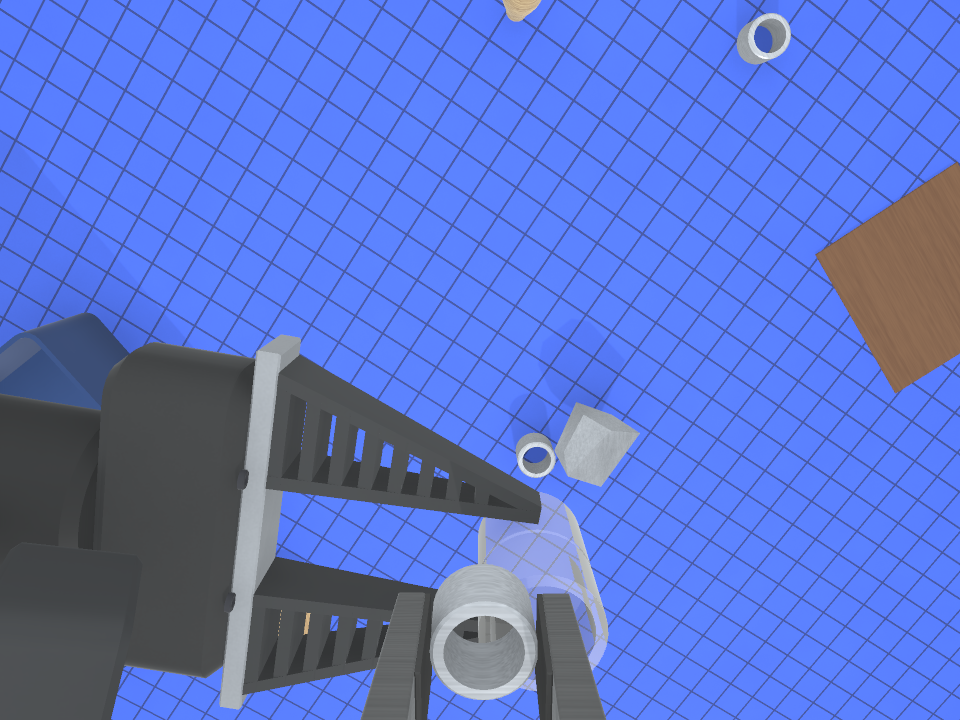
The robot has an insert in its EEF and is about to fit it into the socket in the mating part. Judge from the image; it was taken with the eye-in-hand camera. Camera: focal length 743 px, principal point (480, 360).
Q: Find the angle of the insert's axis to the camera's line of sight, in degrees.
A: 29
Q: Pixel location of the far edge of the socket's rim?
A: (546, 680)
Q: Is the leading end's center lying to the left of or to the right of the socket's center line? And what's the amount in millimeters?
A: 13.4 mm left
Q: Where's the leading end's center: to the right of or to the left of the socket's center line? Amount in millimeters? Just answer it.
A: 13.4 mm left
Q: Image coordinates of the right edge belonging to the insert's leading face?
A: (530, 605)
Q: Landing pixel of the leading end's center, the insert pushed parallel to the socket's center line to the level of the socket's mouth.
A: (482, 608)
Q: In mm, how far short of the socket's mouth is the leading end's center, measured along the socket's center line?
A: 0.6 mm
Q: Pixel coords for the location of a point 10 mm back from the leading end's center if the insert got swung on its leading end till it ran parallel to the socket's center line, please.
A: (482, 635)
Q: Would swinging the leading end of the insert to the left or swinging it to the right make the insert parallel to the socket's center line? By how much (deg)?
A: 1° right
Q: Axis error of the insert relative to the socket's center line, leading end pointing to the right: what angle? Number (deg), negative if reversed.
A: -1
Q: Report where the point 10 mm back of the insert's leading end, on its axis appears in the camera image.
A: (483, 633)
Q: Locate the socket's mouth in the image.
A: (543, 634)
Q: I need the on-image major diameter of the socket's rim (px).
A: 106
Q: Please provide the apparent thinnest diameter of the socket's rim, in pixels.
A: 94
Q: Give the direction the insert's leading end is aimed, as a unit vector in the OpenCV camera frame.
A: [-0.02, -0.19, 0.98]
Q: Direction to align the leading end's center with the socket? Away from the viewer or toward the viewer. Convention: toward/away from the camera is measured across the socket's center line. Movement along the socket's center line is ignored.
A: Away
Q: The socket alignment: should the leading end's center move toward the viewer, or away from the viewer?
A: Away
